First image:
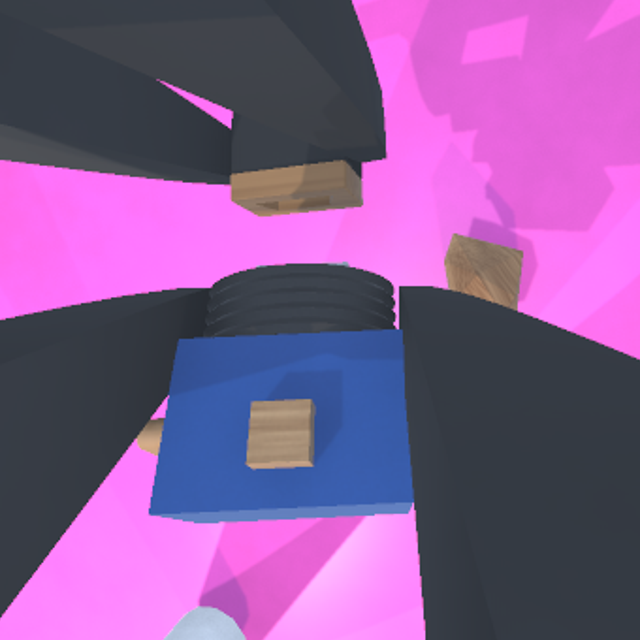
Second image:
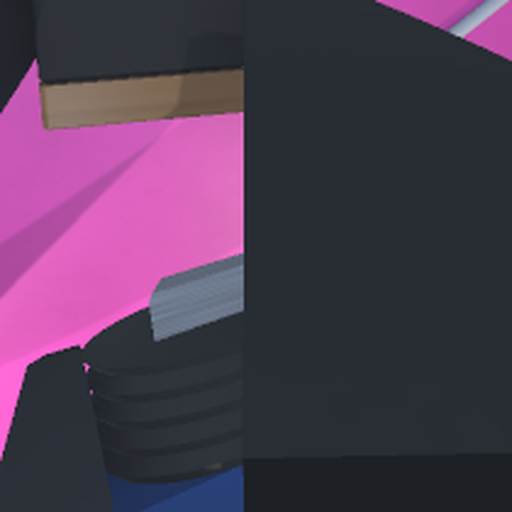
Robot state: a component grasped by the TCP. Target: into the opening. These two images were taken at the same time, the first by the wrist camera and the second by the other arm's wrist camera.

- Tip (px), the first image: [304, 270]
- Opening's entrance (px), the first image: [298, 203]
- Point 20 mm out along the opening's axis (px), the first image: [298, 276]
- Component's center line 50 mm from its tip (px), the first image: [294, 506]
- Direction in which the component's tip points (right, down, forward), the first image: [-0.04, -0.87, 0.49]
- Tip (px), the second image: [211, 268]
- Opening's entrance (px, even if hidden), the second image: [147, 102]
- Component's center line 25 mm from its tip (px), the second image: [240, 443]
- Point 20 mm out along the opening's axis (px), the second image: [153, 210]
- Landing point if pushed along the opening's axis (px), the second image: [205, 136]
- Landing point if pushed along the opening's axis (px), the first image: [303, 180]
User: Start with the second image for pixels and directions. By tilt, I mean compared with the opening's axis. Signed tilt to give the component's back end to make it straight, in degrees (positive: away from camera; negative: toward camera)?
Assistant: +19°
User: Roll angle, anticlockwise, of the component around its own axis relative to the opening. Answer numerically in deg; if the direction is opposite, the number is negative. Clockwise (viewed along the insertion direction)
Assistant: -14
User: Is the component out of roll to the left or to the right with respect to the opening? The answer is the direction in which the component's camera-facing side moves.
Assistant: Right
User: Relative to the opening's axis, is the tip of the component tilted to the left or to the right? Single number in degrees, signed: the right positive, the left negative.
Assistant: -7
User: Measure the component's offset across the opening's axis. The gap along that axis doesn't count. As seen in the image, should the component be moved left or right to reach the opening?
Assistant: Left
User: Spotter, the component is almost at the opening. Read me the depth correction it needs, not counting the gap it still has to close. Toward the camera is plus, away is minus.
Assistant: -15.5 mm
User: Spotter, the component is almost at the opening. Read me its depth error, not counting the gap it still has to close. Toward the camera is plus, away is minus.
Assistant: +15.5 mm
